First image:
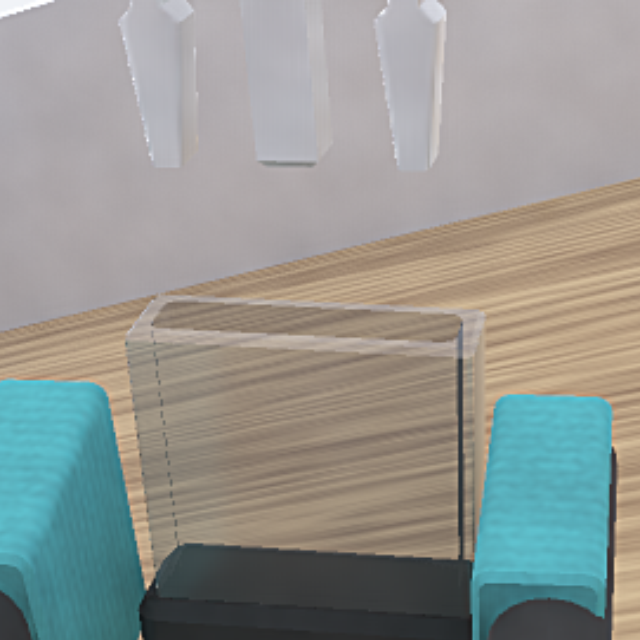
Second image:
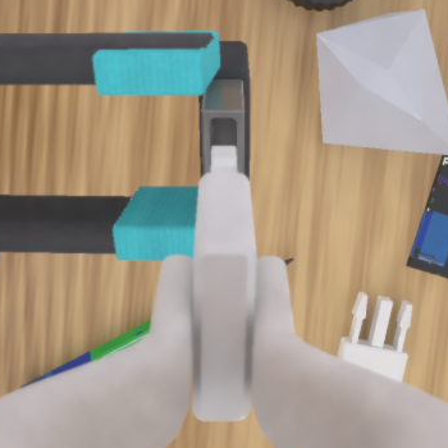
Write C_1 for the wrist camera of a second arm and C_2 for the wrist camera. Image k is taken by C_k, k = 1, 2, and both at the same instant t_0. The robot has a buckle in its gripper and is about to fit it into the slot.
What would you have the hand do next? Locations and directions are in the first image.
It's lined up and straight, so guide it straight in.

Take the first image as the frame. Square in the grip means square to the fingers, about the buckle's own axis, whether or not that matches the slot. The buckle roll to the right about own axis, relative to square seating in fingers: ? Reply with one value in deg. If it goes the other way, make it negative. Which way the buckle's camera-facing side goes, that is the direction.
0
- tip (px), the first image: (295, 159)
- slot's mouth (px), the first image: (307, 321)
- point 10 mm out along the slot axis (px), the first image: (298, 175)
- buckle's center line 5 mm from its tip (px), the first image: (288, 80)
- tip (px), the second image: (222, 196)
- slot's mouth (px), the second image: (223, 171)
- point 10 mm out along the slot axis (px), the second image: (222, 194)
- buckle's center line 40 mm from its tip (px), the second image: (223, 324)
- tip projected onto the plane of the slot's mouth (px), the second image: (223, 171)
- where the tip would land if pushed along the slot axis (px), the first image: (305, 320)
